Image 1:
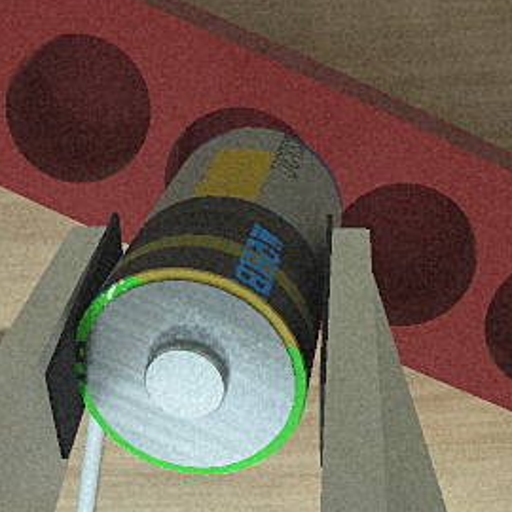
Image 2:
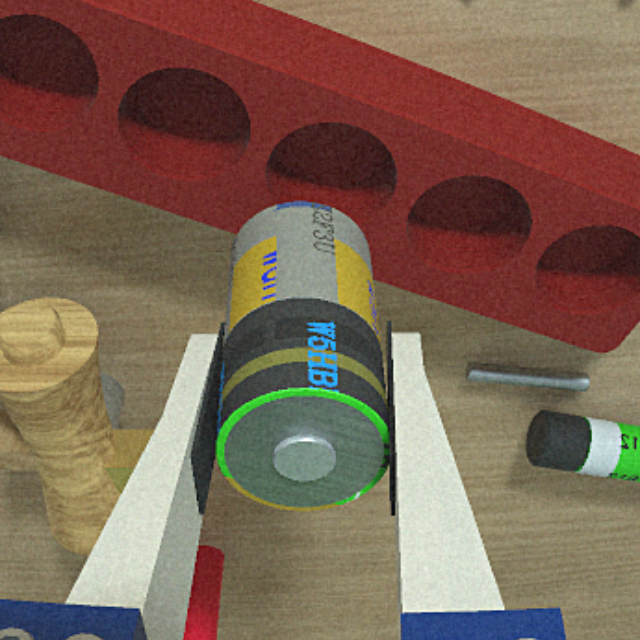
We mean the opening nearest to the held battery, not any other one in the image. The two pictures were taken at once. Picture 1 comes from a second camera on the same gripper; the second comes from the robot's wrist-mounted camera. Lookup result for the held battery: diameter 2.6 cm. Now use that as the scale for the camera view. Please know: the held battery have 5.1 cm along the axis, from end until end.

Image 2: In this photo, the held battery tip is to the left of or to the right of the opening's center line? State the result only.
left

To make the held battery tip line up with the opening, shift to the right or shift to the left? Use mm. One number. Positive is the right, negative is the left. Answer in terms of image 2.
5.0

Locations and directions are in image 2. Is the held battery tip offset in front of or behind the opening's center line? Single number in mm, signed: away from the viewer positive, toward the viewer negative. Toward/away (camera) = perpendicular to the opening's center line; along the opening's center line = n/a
2.3

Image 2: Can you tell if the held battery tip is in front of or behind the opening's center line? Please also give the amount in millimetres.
behind, 2.3 mm

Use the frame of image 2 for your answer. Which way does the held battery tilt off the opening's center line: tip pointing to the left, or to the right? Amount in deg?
left, 3.2°

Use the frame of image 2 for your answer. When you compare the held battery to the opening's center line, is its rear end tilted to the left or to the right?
right

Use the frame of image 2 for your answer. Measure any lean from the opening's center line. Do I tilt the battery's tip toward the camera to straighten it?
Yes.

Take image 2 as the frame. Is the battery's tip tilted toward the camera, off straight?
No.
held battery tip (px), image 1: (257,208)
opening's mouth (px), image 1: (239,182)
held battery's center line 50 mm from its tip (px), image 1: (186,378)
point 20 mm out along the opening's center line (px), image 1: (226,213)
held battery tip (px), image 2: (300,259)
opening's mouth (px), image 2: (331,177)
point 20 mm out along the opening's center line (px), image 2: (328,240)
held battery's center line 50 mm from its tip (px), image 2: (304,455)
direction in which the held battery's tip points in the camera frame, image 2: [-0.06, -0.57, 0.82]
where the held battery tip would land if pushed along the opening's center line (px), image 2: (306,184)
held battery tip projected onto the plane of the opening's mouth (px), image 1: (269,172)
